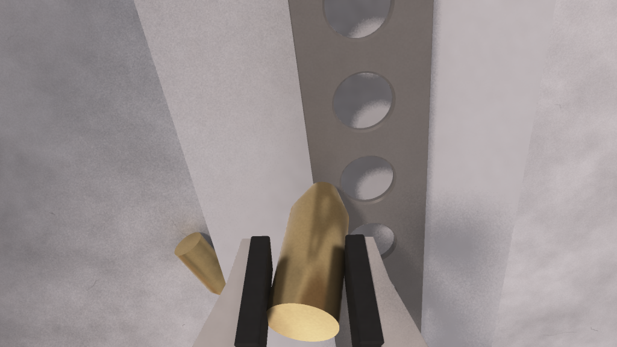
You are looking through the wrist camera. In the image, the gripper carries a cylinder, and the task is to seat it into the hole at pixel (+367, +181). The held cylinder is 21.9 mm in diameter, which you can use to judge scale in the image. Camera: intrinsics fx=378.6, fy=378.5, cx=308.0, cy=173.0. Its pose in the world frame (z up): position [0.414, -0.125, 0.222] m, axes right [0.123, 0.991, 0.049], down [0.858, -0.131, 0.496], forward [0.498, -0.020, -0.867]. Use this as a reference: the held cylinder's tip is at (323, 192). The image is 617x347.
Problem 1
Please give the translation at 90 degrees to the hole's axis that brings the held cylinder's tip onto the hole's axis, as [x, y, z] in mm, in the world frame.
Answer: [2.7, 19.0, 0.0]
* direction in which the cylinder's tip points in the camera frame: [0.15, -0.66, 0.74]
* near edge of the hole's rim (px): (362, 158)
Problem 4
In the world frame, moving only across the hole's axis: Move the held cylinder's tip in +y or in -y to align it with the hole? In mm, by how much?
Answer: 19.0 mm +y
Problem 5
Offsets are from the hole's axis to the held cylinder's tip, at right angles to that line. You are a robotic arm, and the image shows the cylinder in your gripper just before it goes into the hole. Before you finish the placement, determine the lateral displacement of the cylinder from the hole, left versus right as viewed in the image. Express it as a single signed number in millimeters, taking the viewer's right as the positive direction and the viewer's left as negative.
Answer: -18.5 mm
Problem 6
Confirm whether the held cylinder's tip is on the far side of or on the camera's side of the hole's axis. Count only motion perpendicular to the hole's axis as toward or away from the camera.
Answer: camera's side
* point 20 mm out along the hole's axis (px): (377, 208)
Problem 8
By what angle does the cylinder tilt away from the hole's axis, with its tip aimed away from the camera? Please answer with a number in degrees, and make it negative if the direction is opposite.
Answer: -9
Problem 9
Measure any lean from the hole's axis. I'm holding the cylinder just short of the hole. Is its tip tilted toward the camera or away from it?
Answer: Toward the camera.
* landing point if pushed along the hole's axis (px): (321, 181)
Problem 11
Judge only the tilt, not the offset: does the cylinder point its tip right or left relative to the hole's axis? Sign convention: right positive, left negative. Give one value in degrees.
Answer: 14
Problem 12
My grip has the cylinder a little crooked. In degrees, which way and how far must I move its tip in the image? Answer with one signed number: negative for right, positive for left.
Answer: 14°
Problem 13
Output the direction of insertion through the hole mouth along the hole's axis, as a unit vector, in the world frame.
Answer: [0.00, 0.00, -1.00]
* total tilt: 16°
